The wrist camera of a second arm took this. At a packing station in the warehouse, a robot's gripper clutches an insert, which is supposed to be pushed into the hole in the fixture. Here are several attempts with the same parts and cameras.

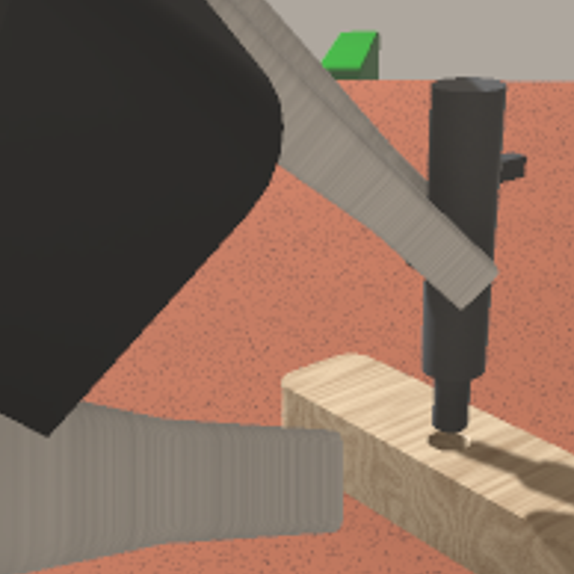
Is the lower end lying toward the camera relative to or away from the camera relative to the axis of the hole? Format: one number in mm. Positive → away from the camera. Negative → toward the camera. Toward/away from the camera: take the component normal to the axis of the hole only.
0.0
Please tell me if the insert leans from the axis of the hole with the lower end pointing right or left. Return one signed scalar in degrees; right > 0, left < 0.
0.0
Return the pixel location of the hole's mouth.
(449, 440)

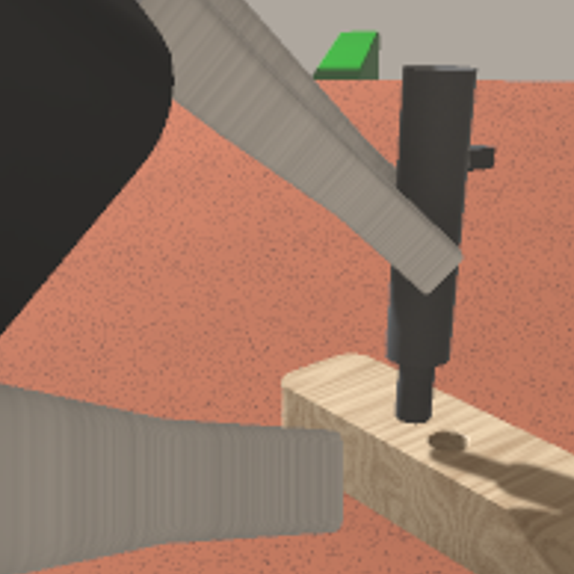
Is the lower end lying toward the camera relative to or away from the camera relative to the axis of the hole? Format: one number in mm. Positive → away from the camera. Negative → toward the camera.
-1.5
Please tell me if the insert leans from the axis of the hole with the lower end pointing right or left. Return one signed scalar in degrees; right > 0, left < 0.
-2.2
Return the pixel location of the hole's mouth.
(449, 440)
